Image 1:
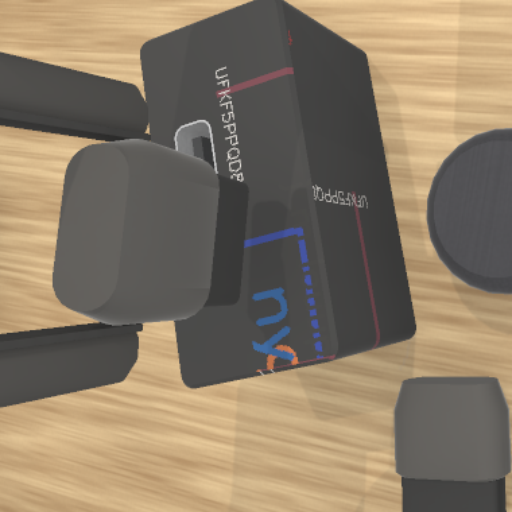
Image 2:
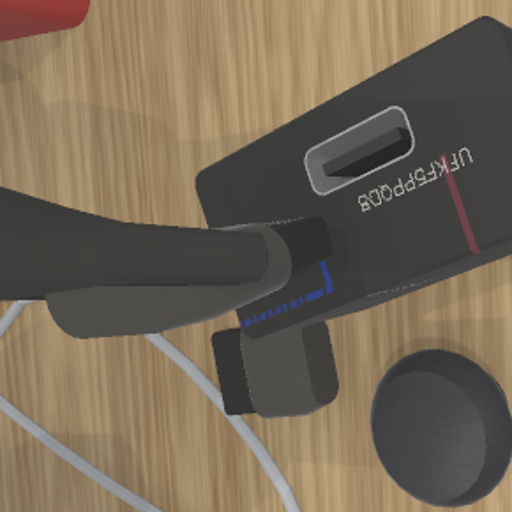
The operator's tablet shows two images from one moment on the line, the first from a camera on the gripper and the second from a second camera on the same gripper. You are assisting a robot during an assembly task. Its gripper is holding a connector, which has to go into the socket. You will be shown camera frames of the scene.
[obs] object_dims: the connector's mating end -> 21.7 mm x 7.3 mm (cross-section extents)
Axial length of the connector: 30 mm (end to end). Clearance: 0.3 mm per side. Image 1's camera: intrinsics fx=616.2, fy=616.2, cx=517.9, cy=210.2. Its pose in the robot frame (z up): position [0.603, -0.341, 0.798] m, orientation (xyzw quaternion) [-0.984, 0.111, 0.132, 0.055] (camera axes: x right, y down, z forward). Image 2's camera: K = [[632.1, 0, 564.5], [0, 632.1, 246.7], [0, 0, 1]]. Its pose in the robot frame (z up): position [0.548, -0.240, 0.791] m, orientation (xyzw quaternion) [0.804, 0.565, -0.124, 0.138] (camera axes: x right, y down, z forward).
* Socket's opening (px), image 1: (199, 179)
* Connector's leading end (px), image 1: (225, 242)
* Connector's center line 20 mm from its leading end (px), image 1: (146, 232)
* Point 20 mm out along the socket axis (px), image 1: (105, 163)
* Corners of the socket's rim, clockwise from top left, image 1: (175, 130), (208, 119), (223, 230), (190, 239)
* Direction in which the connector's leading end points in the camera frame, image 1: [0.09, 0.12, 0.99]
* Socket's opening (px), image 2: (357, 152)
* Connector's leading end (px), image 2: (277, 242)
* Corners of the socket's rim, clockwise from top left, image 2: (303, 154), (400, 104), (415, 149), (317, 196)
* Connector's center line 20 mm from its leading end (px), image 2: (176, 278)
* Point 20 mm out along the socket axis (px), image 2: (265, 143)
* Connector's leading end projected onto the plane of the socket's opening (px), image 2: (312, 239)
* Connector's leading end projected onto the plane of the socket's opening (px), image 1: (256, 243)
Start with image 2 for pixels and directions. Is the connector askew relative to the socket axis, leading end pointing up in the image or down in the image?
Up
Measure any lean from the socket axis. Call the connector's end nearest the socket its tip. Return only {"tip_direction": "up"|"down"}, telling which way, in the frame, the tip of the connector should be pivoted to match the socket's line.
{"tip_direction": "down"}
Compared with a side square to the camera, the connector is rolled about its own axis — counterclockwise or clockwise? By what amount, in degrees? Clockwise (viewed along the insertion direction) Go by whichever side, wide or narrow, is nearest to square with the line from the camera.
10 deg clockwise
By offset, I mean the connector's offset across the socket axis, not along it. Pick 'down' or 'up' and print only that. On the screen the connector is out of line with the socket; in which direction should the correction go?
up
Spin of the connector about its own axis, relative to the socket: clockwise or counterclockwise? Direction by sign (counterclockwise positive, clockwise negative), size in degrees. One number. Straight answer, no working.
-14
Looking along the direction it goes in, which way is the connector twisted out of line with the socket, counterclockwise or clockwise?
It's twisted 14° clockwise out of line.
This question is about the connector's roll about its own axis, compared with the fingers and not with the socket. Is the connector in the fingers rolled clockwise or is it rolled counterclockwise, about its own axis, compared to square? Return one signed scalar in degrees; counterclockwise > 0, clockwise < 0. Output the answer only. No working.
-1
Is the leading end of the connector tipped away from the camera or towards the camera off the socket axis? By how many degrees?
4 deg away
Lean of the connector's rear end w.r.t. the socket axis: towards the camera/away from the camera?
Towards
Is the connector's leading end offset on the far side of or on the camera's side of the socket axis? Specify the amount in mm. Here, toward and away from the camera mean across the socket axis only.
11 mm to the far side
